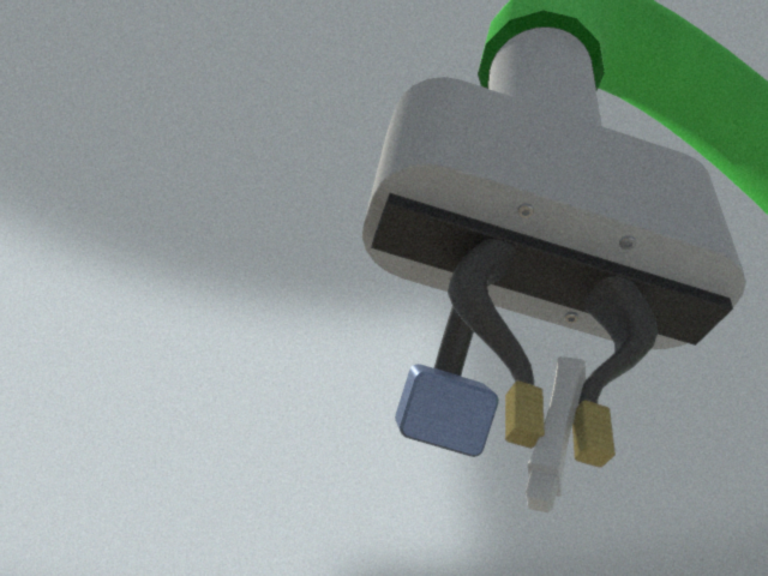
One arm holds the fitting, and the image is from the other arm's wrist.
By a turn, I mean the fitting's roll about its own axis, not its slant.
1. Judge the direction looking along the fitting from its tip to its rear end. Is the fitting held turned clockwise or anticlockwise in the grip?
Anticlockwise
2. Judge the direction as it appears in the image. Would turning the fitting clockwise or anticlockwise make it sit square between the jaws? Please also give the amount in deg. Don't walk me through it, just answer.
Clockwise, 30°
